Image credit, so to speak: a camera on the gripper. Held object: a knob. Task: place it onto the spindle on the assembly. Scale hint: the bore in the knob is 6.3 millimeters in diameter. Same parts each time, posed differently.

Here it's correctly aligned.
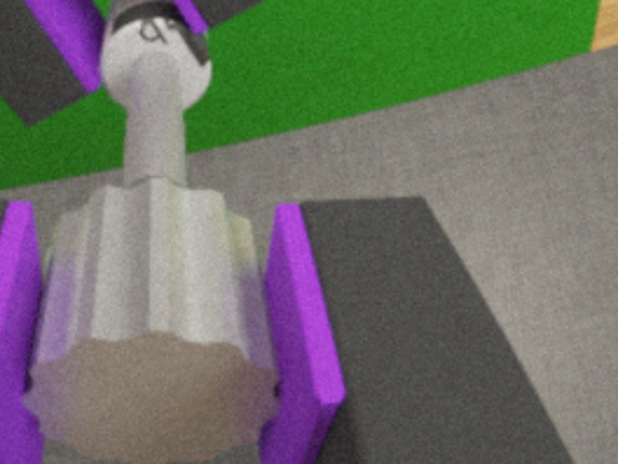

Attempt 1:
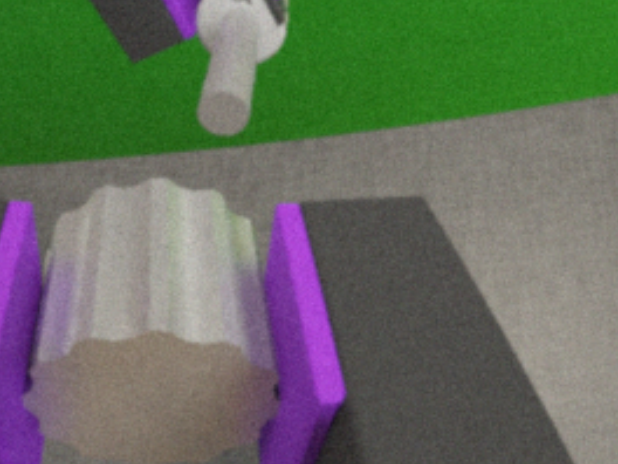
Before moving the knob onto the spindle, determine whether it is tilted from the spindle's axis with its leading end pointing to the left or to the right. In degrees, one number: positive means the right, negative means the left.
-11

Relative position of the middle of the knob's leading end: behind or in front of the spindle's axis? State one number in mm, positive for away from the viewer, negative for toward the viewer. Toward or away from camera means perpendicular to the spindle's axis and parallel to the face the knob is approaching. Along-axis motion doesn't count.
-2.4

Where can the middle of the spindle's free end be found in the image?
(223, 113)

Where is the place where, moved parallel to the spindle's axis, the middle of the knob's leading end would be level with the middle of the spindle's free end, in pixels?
(201, 90)

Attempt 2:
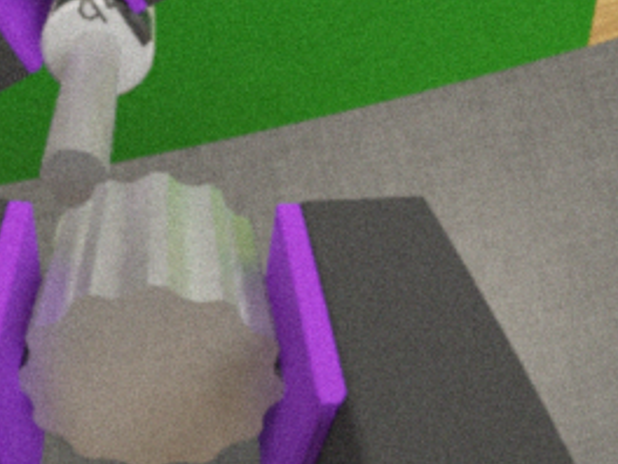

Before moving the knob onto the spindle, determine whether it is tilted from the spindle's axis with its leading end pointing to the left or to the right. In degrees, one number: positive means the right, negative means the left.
2

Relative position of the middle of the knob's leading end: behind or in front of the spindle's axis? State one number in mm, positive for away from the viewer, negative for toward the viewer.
2.6

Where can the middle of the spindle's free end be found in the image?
(73, 176)

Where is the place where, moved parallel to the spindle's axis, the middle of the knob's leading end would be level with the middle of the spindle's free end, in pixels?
(154, 206)

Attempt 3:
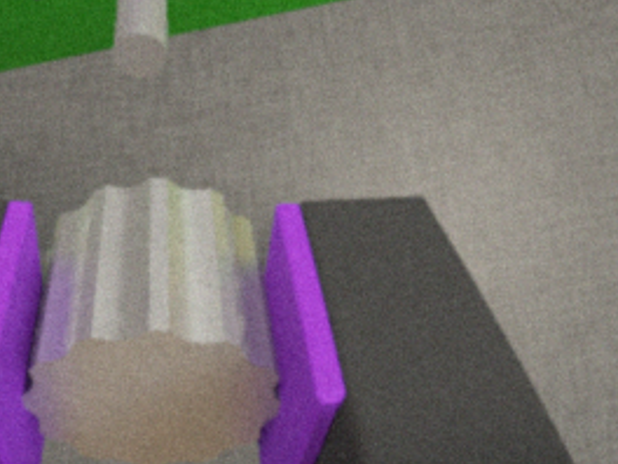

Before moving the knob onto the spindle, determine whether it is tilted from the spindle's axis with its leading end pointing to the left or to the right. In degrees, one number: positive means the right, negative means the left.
0

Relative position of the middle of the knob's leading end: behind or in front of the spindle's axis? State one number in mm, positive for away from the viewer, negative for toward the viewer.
-0.1

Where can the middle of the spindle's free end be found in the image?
(140, 56)

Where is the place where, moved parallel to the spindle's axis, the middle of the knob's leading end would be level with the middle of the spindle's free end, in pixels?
(156, 56)

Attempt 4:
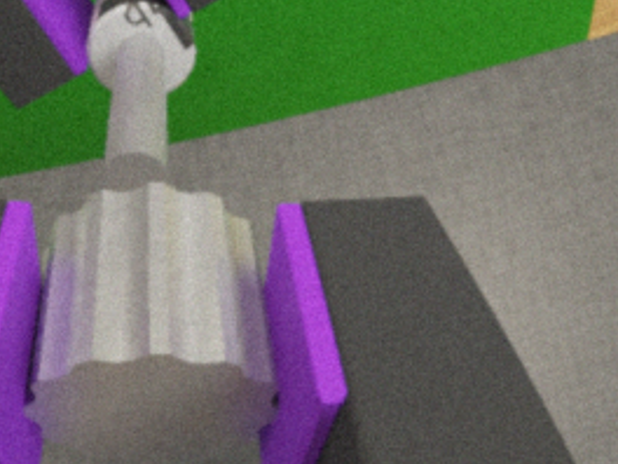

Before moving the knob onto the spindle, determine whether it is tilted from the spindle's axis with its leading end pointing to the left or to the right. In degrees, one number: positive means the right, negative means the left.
-1

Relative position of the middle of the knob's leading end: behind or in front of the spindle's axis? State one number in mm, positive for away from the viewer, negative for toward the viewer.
0.0

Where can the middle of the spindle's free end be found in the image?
(135, 177)

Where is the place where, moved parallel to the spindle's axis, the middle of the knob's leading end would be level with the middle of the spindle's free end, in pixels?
(152, 178)

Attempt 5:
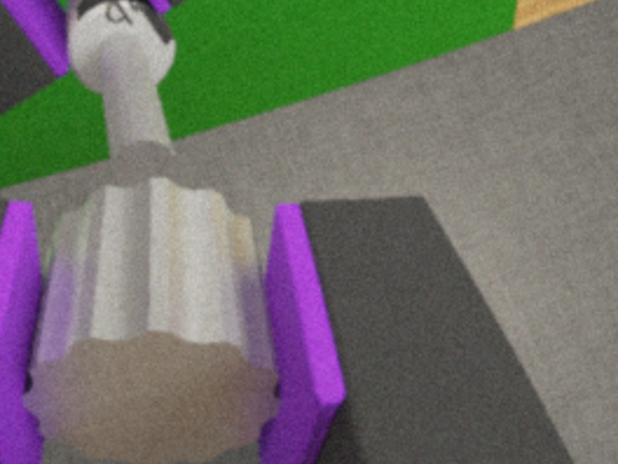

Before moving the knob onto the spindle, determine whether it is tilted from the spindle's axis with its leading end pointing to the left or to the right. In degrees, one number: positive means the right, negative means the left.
8

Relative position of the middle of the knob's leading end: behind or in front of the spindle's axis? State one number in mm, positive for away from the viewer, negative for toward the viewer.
1.1

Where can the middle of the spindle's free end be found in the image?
(144, 166)

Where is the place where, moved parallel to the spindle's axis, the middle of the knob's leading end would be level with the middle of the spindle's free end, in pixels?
(138, 176)

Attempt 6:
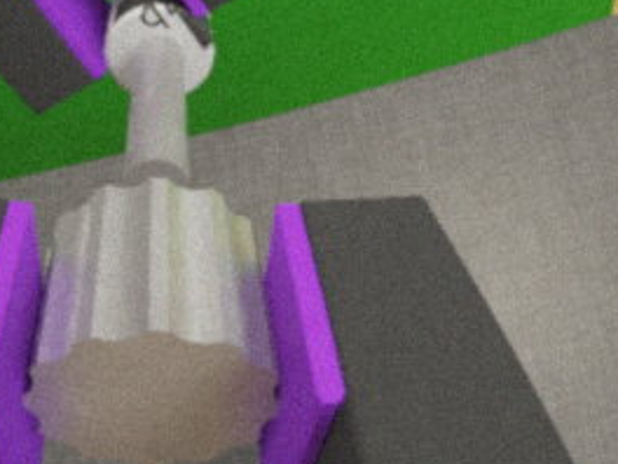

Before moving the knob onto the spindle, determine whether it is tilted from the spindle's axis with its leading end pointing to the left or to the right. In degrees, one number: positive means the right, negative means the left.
-1

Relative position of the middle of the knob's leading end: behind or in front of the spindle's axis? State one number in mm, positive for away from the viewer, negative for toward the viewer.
0.0

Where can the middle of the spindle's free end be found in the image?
(155, 184)

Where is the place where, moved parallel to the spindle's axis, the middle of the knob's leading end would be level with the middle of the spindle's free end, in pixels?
(155, 185)

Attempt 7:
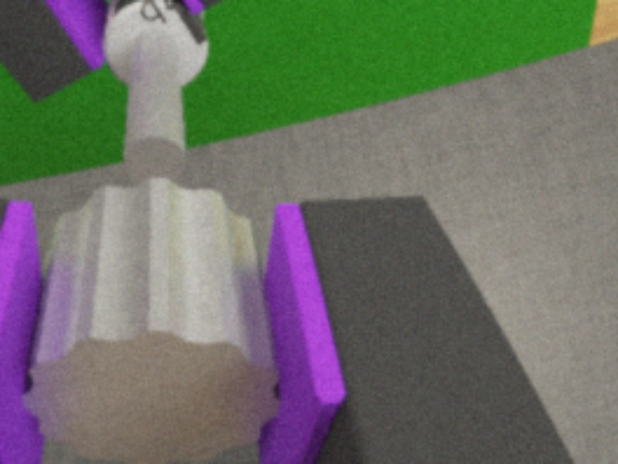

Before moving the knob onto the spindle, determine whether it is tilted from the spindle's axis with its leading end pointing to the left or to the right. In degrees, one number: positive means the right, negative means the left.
0

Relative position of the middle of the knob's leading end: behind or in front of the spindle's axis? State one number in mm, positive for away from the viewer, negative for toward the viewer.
0.1

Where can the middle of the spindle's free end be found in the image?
(154, 162)

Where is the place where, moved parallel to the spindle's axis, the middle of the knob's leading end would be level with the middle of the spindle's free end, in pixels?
(154, 162)
